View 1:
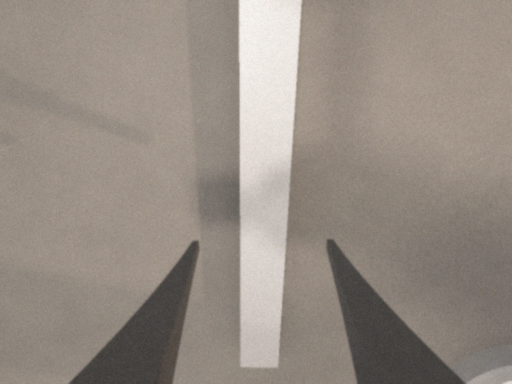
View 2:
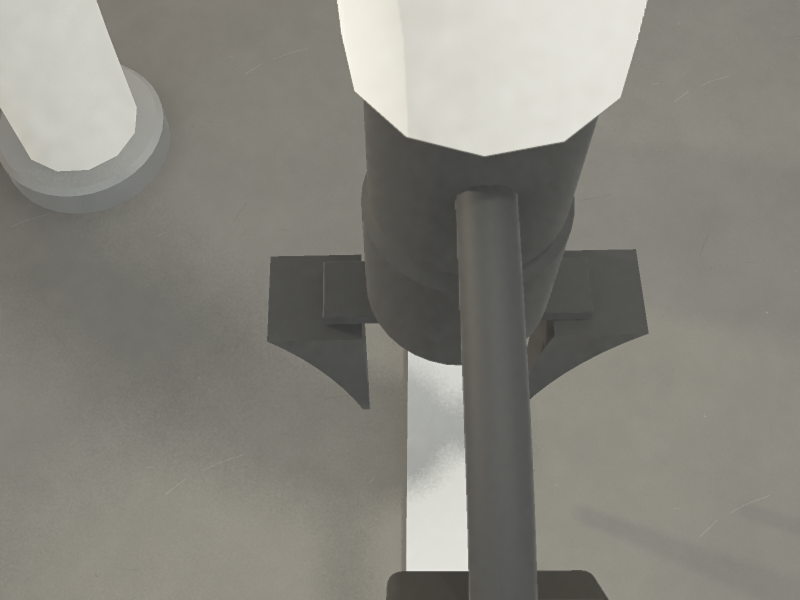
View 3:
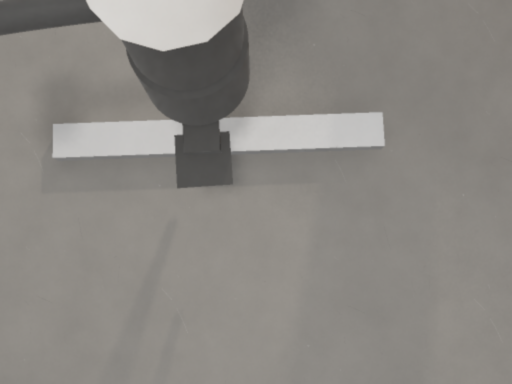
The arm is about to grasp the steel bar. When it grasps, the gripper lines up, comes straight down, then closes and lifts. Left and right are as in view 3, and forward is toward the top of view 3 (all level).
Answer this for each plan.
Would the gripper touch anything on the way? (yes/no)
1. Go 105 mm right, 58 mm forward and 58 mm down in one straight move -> yes
